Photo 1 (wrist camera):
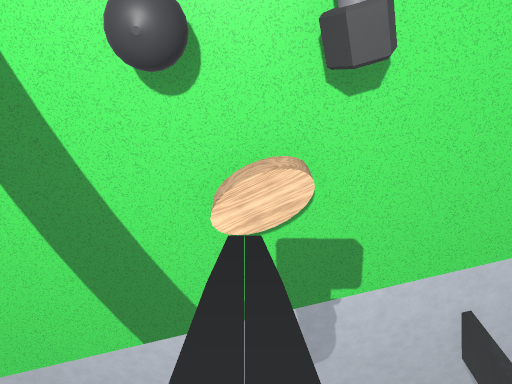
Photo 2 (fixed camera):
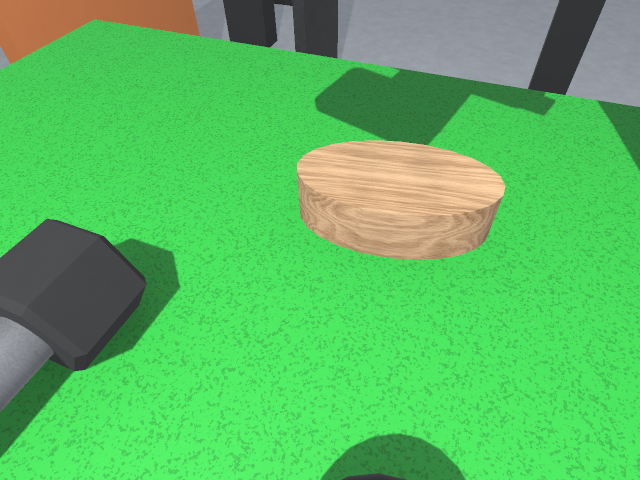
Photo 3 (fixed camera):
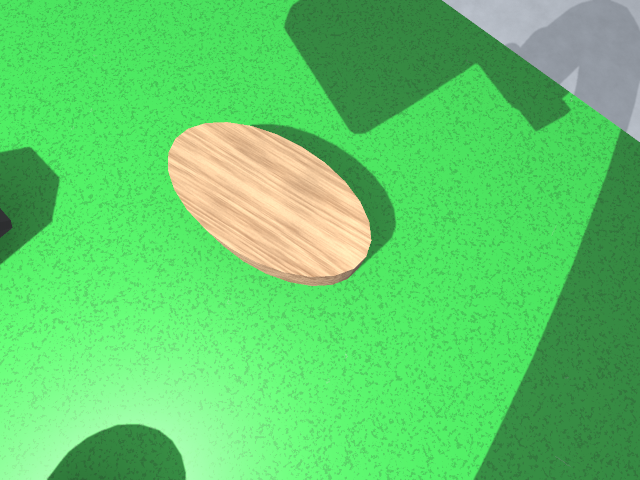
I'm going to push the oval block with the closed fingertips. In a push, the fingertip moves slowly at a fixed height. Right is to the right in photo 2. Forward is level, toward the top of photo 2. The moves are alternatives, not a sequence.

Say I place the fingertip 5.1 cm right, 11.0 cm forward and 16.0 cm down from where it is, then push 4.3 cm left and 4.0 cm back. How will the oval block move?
It slides, and turns counterclockwise by about 35° (seen from above).

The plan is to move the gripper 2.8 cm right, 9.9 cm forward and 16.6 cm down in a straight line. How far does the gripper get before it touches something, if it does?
About 18.3 cm

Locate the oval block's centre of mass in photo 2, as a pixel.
[394, 197]

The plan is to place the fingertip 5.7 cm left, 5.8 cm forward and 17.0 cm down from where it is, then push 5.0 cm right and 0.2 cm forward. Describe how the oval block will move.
It slides along with almost no turn.

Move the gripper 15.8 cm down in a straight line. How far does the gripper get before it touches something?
All the way

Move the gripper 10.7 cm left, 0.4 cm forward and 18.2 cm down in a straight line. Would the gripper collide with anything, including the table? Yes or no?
Yes
